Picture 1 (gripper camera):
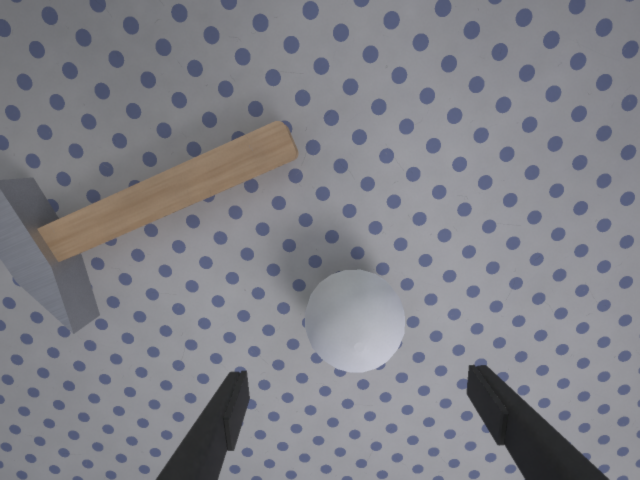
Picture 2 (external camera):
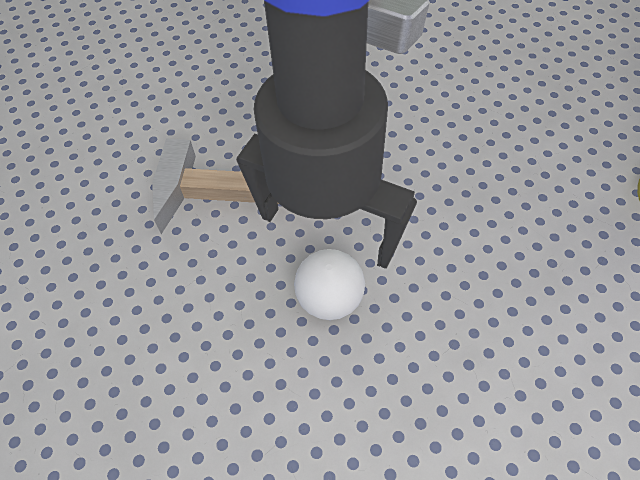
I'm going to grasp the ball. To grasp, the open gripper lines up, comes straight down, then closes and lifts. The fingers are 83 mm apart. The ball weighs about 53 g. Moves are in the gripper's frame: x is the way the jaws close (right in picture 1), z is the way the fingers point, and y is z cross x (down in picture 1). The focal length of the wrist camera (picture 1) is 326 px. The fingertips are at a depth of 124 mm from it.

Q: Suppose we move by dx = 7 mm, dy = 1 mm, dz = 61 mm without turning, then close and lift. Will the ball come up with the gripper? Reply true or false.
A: true

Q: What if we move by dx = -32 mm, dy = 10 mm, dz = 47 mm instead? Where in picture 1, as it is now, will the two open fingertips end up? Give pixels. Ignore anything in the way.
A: (210, 342) and (367, 338)

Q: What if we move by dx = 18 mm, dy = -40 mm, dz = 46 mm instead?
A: (298, 248) and (470, 242)

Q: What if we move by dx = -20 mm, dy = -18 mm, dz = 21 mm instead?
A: (211, 316) and (402, 311)
